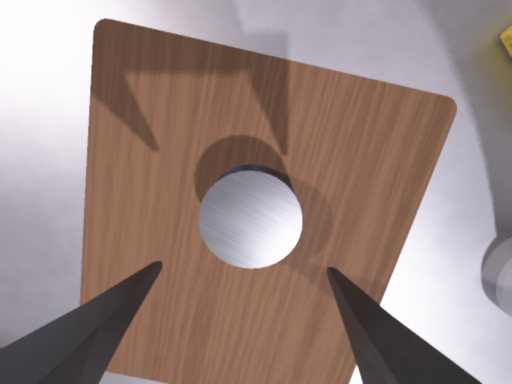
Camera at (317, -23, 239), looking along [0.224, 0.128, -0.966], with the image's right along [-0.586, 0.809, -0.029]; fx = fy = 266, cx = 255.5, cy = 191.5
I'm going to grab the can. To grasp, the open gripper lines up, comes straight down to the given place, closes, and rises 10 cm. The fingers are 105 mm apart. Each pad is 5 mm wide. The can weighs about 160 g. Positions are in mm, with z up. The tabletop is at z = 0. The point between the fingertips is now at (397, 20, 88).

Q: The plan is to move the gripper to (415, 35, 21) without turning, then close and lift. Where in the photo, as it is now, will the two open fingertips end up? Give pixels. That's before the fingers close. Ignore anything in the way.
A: (193, 249) and (310, 253)

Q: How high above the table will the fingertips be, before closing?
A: 21 mm

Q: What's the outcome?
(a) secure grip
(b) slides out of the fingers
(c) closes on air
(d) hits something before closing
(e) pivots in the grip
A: b
